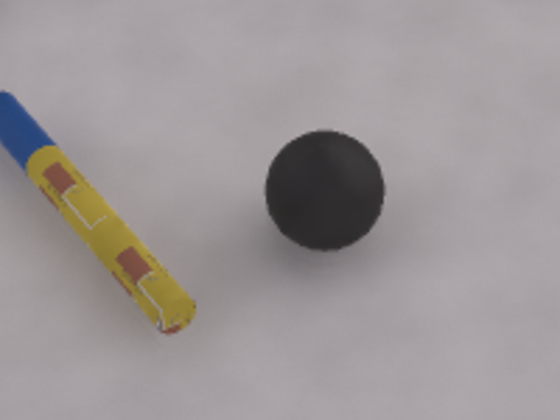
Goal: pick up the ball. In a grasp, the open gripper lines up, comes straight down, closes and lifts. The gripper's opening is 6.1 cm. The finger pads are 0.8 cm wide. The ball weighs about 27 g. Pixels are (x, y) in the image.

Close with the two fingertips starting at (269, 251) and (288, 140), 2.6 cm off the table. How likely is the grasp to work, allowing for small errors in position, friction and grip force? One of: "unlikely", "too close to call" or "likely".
unlikely
